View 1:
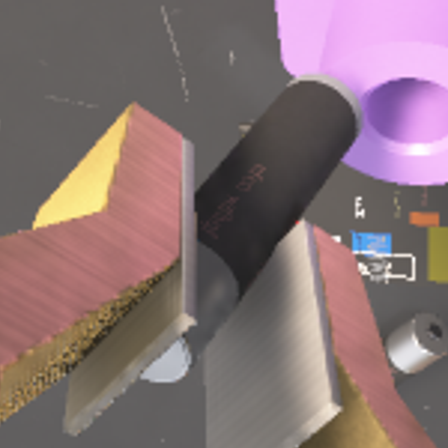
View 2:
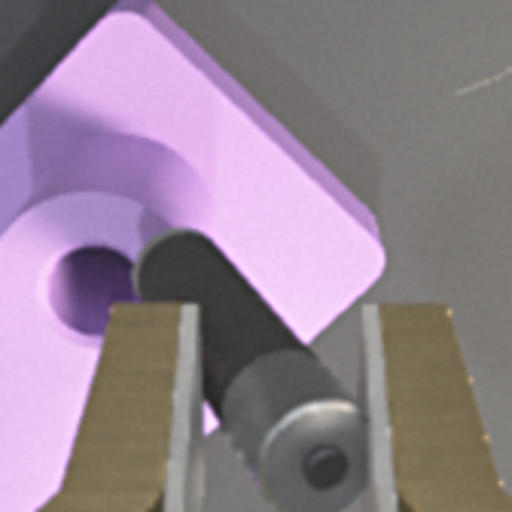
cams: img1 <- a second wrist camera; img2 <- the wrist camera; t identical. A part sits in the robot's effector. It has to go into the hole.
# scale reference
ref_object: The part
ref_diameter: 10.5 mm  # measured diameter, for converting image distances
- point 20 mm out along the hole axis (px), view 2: (65, 370)
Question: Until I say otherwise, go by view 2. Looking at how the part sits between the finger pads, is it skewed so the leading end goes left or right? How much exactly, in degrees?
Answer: left, 19 degrees
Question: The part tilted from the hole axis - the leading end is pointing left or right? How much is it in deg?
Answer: left, 19 degrees
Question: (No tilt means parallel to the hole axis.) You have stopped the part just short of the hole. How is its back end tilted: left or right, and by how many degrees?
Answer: Right, 19°
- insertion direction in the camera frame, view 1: [0.22, -0.78, 0.58]
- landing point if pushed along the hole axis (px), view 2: (180, 259)
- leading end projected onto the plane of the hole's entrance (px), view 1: (327, 90)
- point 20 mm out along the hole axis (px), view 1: (392, 246)
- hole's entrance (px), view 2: (95, 294)
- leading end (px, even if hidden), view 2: (178, 270)
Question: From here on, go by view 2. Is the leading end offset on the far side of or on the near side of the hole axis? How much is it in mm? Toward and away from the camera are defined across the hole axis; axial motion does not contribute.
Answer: near side, 7.3 mm
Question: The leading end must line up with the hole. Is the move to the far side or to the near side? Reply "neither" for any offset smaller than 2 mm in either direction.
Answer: far side
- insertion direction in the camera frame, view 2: [0.00, -0.34, 0.94]
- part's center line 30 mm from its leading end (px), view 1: (209, 254)
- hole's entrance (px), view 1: (411, 118)
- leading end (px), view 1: (323, 110)
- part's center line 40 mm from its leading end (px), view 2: (304, 439)
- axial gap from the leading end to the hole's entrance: 3.5 mm
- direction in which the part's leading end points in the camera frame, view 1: [0.46, -0.57, 0.68]
